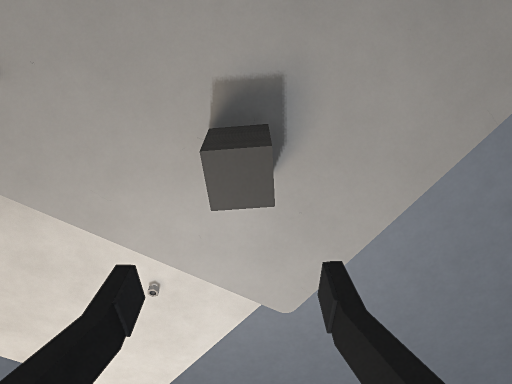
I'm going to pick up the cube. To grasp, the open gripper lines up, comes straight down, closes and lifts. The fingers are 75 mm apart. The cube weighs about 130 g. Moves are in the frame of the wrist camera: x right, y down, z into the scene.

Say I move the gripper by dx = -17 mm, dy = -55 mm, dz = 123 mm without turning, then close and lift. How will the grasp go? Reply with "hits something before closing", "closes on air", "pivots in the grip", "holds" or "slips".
hits something before closing

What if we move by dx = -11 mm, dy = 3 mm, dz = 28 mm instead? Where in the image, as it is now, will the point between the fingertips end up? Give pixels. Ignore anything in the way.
(213, 269)

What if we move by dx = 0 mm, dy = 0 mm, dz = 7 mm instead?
(232, 275)

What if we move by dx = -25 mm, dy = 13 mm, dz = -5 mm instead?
(167, 316)

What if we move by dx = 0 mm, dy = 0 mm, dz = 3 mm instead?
(231, 277)

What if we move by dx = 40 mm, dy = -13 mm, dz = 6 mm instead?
(322, 245)

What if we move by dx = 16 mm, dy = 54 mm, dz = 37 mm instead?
(265, 357)

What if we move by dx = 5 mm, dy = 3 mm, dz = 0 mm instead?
(243, 286)

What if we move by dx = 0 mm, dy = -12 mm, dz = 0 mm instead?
(230, 251)
